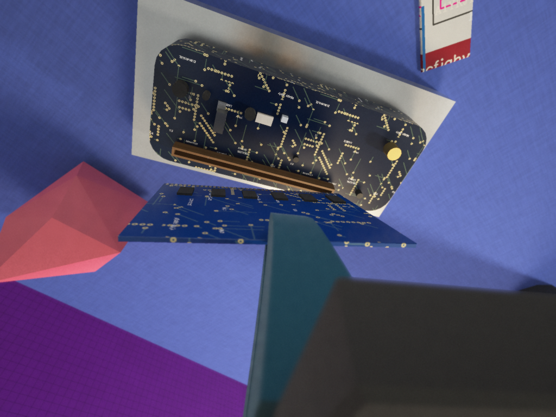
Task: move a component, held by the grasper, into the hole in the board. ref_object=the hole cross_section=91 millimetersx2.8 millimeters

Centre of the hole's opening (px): [257, 173]
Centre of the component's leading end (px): [256, 190]
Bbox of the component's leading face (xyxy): [169, 183, 334, 196]
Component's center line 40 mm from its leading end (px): [268, 213]
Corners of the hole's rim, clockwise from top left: [176, 150], [330, 190], [328, 194], [175, 154]
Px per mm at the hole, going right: 1.8
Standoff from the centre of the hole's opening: 1.7 cm
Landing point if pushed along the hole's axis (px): [256, 173]

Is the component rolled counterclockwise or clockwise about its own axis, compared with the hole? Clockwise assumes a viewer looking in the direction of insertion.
Counterclockwise

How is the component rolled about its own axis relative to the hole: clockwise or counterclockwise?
Counterclockwise

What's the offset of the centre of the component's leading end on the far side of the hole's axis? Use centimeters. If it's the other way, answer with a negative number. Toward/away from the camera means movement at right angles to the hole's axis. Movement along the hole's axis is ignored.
0.0

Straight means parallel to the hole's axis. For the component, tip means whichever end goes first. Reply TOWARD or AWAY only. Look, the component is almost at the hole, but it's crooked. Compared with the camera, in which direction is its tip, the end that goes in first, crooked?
AWAY

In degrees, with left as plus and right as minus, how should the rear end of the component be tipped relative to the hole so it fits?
+7°
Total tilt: 21 degrees
